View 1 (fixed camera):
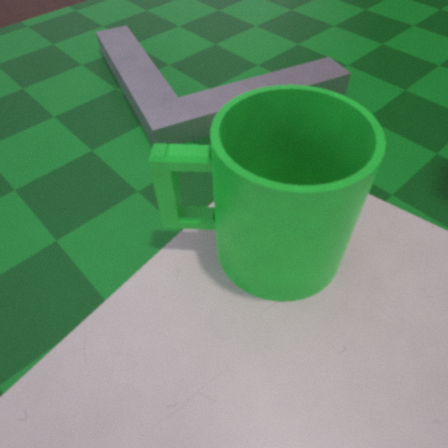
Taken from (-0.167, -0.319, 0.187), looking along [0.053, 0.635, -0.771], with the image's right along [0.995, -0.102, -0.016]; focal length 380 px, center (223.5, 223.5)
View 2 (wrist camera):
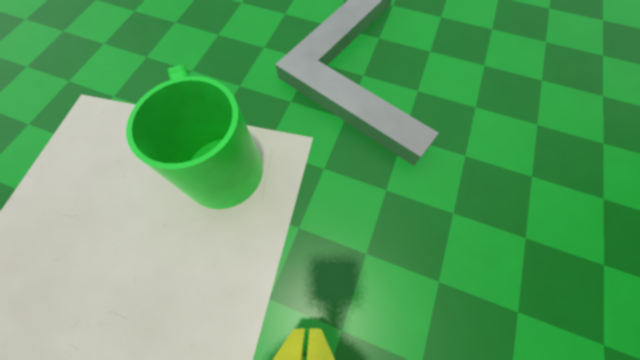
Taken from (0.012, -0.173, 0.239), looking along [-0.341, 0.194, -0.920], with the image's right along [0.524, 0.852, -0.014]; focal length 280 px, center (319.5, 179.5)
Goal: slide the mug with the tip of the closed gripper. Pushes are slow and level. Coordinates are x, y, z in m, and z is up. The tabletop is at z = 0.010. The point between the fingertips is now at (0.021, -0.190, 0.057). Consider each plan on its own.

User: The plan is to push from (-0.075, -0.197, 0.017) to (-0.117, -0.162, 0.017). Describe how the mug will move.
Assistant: It slides, and turns counterclockwise by about 35° (seen from above).

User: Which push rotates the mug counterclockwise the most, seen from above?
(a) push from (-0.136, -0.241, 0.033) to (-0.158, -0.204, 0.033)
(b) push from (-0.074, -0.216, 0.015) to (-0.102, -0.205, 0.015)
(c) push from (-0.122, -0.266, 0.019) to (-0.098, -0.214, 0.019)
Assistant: (c)

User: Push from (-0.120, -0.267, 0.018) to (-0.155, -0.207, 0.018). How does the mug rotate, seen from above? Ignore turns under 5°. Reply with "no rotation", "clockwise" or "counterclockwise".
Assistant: clockwise
